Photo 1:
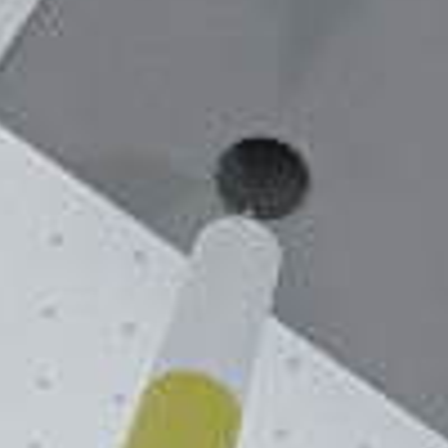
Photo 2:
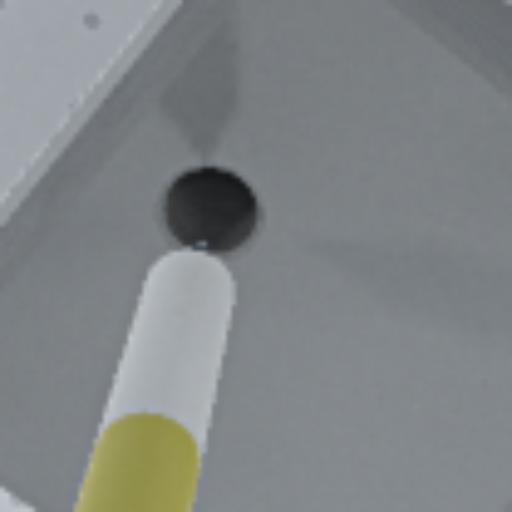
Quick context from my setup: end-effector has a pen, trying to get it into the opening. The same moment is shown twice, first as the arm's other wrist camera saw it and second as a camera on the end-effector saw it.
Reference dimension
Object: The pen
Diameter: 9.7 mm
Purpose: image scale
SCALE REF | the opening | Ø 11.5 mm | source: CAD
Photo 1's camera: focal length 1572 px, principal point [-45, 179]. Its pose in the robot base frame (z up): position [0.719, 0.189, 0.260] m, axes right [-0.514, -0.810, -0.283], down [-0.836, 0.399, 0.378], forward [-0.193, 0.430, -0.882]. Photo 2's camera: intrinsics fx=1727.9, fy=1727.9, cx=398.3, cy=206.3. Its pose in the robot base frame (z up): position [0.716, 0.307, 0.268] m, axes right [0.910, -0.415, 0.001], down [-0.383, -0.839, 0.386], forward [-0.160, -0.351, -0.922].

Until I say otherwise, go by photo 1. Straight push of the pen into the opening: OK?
Yes. It's lined up and straight, so push it straight in.
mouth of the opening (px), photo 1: [261, 182]
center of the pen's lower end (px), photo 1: [249, 213]
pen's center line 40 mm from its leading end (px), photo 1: [200, 377]
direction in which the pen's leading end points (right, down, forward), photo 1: [0.28, -0.38, 0.88]
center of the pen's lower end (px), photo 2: [201, 245]
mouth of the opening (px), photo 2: [210, 214]
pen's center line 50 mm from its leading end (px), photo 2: [143, 475]
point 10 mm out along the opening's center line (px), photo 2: [201, 248]
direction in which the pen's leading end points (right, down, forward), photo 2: [0.00, -0.39, 0.92]
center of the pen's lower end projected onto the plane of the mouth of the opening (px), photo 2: [210, 211]
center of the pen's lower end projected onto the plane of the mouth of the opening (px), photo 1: [258, 182]
